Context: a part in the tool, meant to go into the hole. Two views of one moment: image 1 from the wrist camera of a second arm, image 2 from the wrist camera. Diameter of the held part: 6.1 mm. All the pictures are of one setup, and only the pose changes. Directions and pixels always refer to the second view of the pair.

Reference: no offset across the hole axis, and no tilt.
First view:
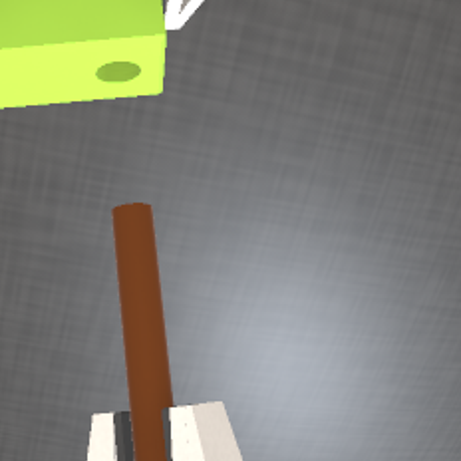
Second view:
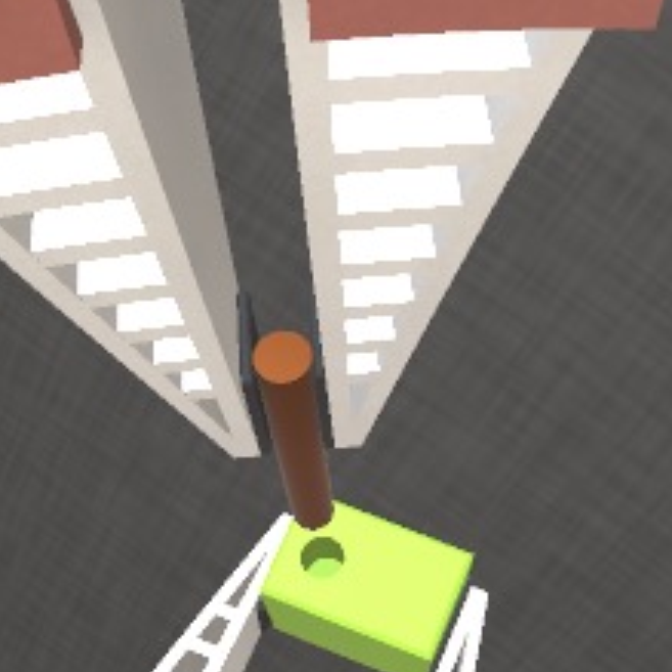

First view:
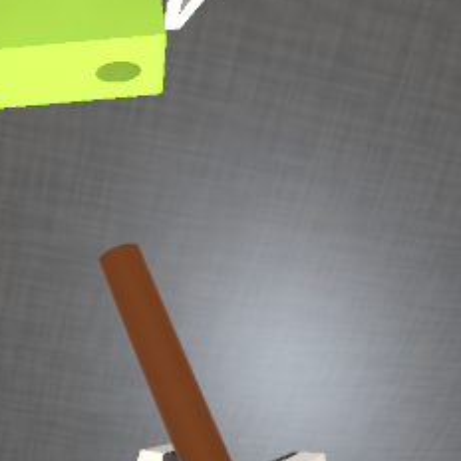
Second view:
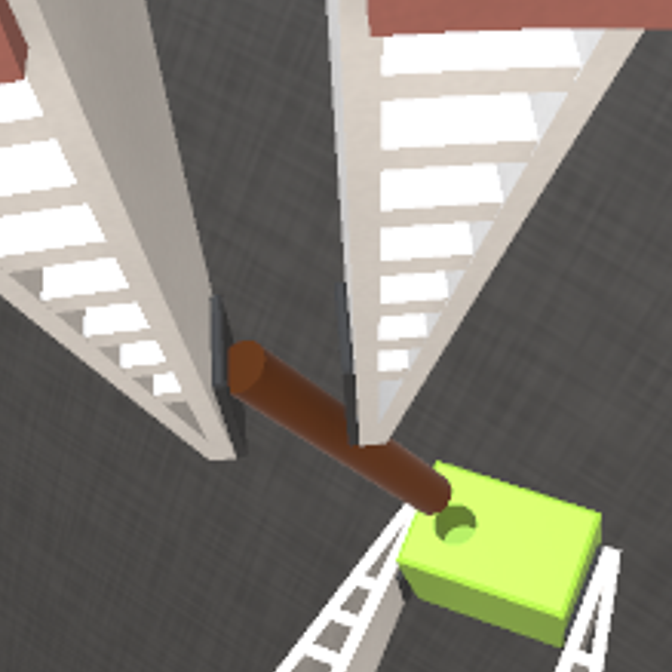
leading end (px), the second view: (432, 494)
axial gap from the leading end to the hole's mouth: 30.3 mm

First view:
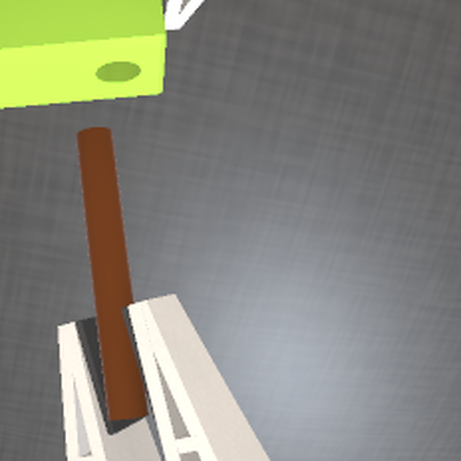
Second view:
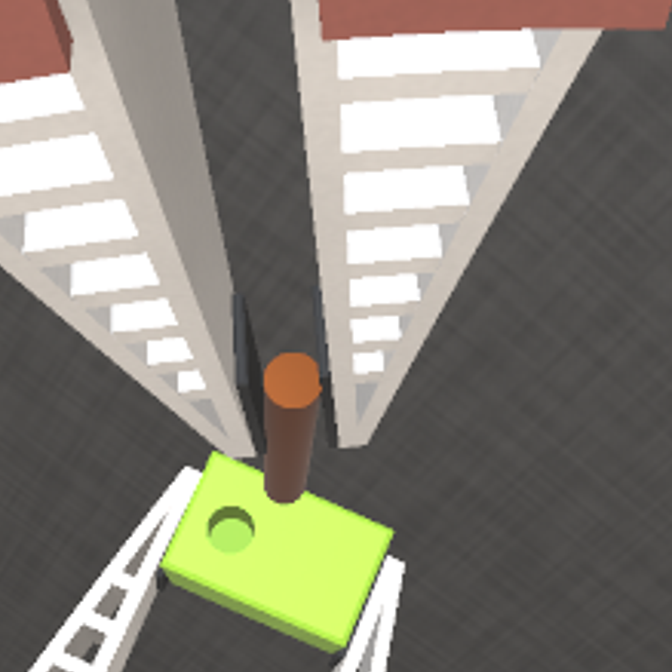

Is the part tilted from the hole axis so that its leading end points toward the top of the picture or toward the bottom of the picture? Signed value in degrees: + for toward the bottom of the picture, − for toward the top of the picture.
2
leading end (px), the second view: (284, 483)
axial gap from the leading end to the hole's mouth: 6.7 mm

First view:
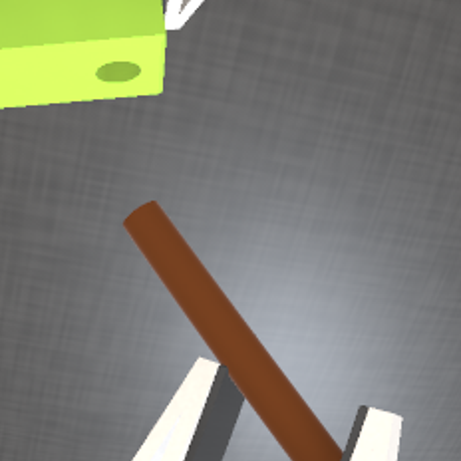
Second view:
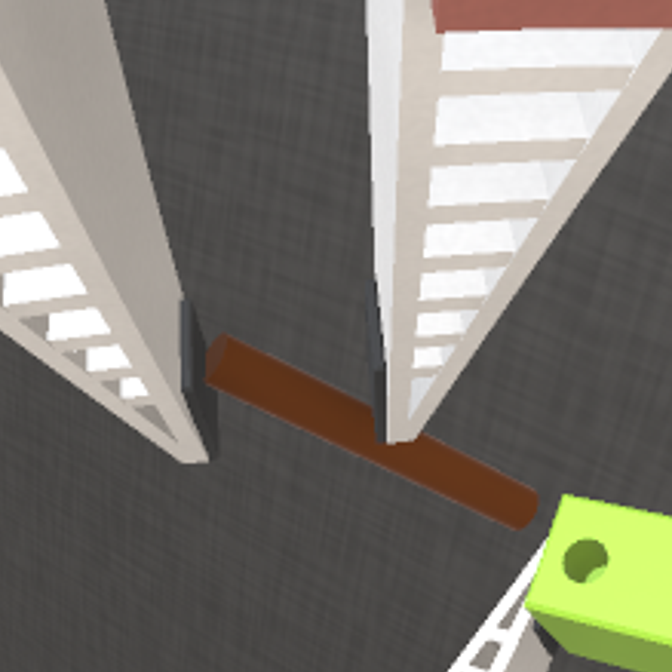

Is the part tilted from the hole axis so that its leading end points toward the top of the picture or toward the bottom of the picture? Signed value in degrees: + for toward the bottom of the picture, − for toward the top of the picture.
6
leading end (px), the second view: (522, 509)
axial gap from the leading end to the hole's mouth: 24.1 mm
